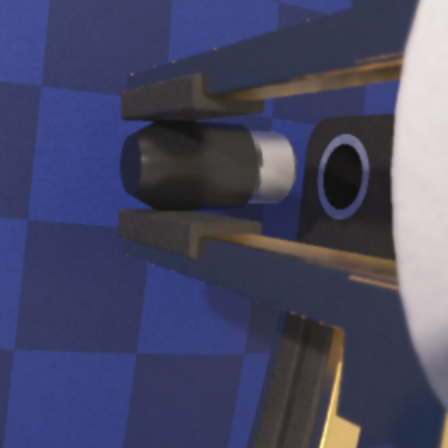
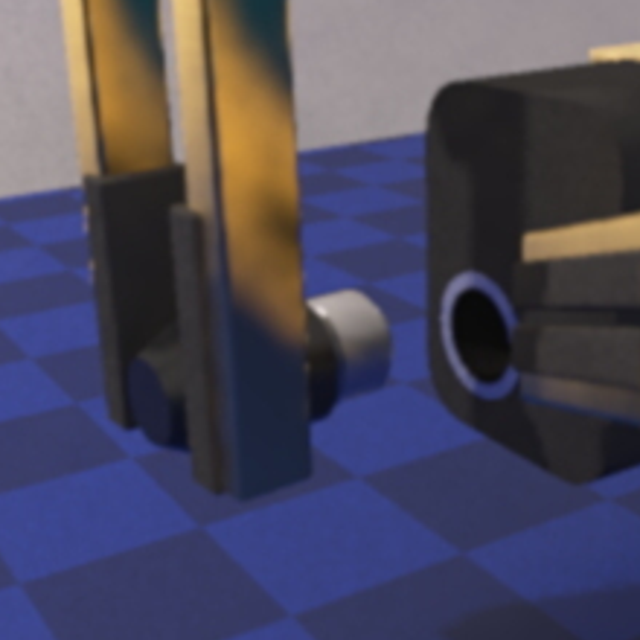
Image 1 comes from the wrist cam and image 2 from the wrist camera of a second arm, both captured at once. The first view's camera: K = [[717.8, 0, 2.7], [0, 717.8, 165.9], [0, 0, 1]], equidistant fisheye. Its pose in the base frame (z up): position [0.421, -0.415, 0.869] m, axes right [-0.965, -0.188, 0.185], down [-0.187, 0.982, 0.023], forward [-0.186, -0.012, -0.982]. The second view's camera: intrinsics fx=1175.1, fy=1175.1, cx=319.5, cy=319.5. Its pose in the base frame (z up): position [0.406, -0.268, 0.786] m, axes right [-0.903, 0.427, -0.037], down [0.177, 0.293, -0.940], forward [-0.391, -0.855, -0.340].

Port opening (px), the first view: (342, 176)
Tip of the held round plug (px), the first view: (283, 168)
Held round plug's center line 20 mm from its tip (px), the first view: (213, 166)
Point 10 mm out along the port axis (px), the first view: (313, 173)
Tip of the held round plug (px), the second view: (370, 338)
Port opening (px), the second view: (479, 336)
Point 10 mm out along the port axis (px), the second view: (433, 348)
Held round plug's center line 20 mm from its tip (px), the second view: (269, 367)
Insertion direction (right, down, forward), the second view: [0.86, -0.20, 0.46]
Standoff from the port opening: 22 mm
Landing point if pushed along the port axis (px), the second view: (479, 311)
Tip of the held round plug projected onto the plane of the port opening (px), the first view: (352, 176)
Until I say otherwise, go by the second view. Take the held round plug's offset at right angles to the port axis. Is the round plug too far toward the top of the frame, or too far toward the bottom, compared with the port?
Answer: Too far toward the top
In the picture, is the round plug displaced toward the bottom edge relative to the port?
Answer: No
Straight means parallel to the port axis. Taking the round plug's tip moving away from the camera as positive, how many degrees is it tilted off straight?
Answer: 4°
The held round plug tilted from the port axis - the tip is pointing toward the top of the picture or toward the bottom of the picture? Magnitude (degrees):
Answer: Up, 2°
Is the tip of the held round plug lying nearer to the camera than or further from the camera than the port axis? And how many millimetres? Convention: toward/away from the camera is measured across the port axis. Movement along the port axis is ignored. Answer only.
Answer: Nearer, 2 mm
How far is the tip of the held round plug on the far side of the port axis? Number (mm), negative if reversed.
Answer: -2
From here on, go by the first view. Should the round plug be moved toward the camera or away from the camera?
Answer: away from the camera
